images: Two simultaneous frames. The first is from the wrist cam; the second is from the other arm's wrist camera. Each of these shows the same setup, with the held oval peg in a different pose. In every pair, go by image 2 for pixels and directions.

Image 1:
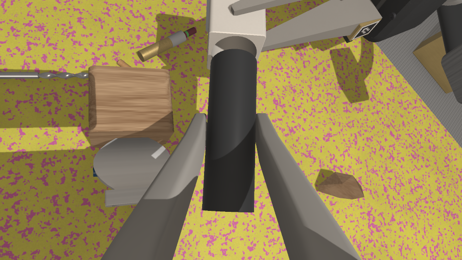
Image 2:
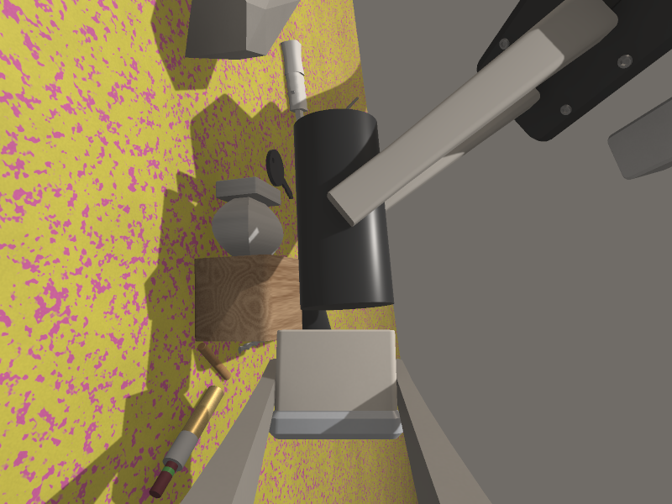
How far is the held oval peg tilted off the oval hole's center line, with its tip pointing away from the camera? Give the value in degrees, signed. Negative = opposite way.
-1
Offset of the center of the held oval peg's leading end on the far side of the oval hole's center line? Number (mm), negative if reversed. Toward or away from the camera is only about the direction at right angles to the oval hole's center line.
+1
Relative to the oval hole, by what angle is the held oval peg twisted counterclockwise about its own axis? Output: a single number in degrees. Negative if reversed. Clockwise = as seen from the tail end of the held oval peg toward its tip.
0
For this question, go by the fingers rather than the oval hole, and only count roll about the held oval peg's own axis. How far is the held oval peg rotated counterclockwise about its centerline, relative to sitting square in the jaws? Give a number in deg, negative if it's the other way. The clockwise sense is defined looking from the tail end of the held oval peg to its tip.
-6
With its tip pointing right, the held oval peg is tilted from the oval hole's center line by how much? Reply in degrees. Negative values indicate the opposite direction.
+3

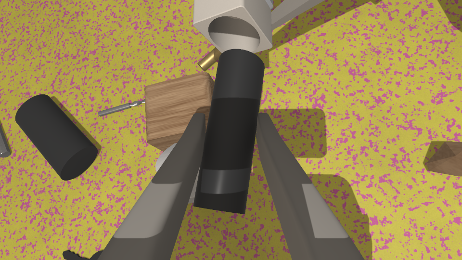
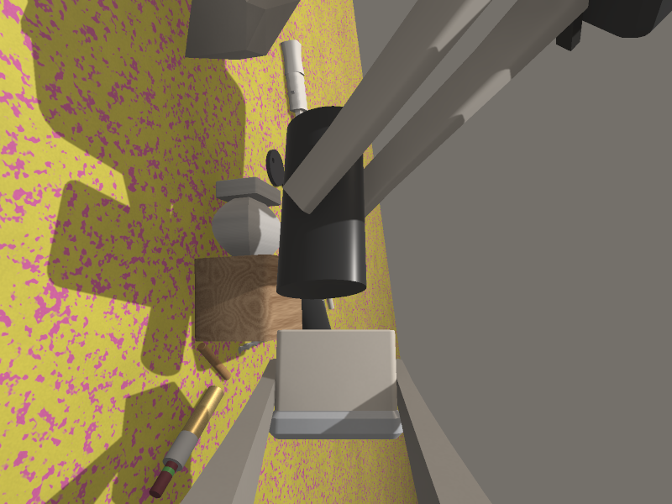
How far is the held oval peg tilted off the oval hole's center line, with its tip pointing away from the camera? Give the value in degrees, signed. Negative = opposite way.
-10
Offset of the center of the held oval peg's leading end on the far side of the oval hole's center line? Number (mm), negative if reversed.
-1
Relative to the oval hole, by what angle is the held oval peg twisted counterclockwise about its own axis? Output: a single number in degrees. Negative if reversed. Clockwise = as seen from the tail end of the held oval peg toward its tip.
-22
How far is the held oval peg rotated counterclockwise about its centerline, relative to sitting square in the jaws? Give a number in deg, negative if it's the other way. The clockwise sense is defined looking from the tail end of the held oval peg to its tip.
+7
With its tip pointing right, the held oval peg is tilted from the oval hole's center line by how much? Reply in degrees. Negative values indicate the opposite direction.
0

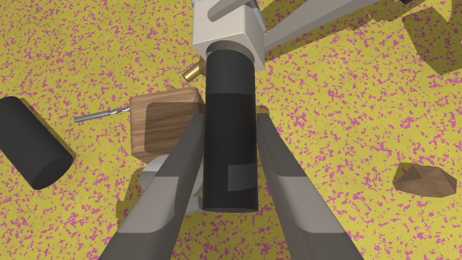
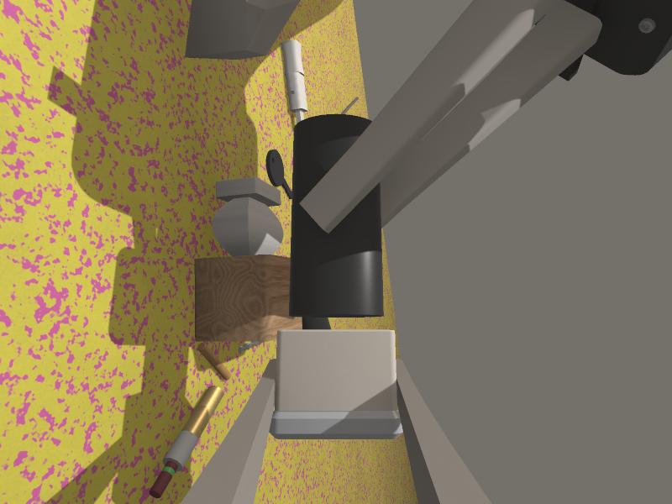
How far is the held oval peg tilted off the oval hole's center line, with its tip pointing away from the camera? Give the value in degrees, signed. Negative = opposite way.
0
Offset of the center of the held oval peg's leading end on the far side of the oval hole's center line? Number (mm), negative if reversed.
0
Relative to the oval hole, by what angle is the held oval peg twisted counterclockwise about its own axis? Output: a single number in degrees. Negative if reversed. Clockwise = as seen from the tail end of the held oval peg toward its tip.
0
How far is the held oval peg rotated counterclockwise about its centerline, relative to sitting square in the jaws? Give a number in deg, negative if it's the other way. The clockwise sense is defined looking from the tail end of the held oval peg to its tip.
+21
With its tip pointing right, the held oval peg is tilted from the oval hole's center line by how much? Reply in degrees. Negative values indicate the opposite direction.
0

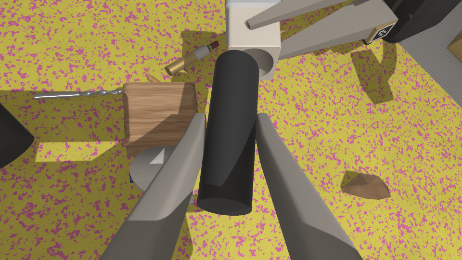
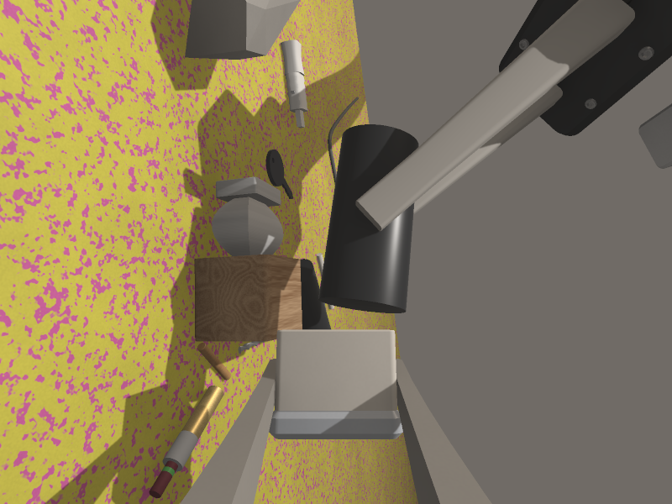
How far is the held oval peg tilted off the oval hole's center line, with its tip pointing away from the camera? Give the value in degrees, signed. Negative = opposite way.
-5
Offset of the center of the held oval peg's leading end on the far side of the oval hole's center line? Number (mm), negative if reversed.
+9
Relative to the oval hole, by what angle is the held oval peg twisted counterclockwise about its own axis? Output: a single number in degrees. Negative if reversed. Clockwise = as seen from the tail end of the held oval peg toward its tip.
+7
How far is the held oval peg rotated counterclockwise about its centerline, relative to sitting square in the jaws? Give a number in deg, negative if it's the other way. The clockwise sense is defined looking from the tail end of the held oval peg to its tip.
+6
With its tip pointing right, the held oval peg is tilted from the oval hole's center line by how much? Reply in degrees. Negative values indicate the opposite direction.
-7
